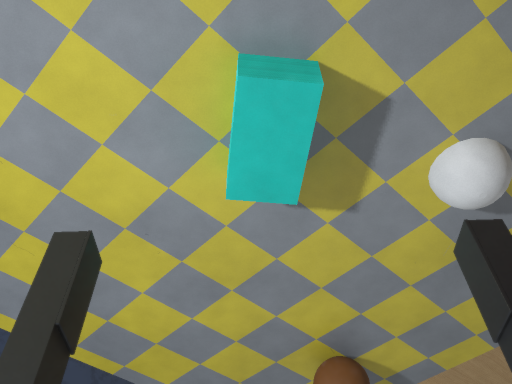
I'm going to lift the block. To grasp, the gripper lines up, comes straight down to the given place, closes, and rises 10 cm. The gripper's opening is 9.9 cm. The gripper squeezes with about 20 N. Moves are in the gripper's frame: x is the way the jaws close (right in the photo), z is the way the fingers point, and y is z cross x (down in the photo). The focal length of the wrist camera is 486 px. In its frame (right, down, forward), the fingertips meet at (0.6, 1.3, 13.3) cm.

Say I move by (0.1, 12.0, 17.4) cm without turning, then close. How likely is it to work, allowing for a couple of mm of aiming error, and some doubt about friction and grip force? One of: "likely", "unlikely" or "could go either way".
could go either way

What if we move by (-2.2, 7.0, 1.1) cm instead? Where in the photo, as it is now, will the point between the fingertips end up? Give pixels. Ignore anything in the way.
(217, 350)

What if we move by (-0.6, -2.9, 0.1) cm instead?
(252, 153)

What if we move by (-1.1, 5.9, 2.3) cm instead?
(245, 306)

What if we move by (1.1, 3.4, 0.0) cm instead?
(310, 315)

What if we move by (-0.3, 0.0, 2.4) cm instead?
(264, 186)
